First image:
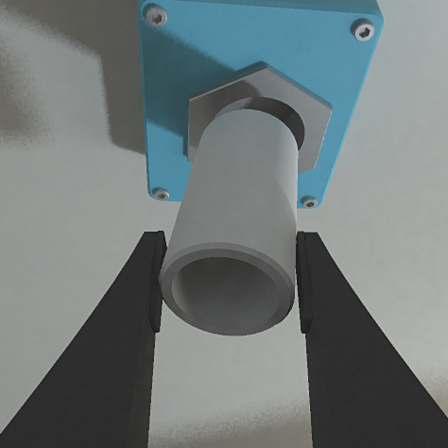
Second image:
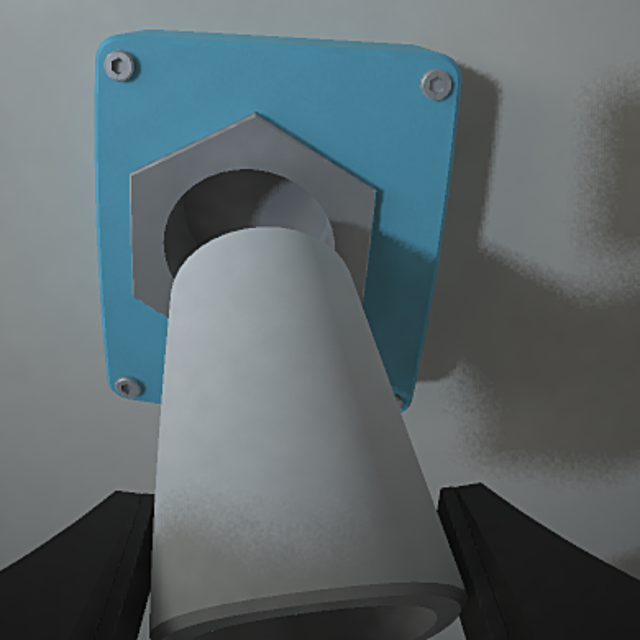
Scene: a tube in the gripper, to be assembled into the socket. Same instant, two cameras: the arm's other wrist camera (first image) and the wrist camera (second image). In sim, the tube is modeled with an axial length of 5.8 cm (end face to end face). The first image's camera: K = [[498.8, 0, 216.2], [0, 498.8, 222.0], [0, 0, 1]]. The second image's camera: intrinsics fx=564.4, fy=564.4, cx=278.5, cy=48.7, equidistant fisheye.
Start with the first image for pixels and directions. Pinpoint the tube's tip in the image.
(247, 154)

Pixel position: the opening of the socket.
(256, 137)

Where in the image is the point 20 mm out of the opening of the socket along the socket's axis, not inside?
(258, 180)

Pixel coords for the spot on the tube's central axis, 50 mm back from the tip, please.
(229, 271)

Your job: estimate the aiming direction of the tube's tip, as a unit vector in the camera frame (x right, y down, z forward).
[0.13, -0.65, 0.75]

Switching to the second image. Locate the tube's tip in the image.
(262, 302)

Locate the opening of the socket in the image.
(248, 250)

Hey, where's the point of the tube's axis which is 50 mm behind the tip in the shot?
(302, 583)

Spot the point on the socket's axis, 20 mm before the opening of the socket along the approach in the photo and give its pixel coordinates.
(239, 304)

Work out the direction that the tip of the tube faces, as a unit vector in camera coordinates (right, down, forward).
[-0.10, -0.24, 0.96]

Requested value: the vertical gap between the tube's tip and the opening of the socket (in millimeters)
13 mm

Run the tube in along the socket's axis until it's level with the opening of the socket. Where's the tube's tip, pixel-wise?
(266, 269)

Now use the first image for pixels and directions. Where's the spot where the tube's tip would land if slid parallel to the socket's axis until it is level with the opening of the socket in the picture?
(246, 127)

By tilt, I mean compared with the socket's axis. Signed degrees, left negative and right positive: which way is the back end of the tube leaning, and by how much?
-6.0°

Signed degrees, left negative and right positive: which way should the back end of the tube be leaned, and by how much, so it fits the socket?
+6.0°

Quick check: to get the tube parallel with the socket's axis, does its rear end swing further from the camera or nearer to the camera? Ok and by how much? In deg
further, 10.2°

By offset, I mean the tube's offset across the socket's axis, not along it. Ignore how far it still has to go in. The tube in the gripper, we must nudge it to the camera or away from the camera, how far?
Away from the camera, 4 mm.

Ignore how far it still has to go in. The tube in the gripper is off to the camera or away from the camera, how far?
To the camera, 4 mm.

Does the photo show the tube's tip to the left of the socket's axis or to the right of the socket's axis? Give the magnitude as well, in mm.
left, 3 mm

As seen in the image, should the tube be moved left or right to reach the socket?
Right

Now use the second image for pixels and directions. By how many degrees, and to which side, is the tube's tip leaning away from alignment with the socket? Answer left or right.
8.1 degrees, left

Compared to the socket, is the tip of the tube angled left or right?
Left.
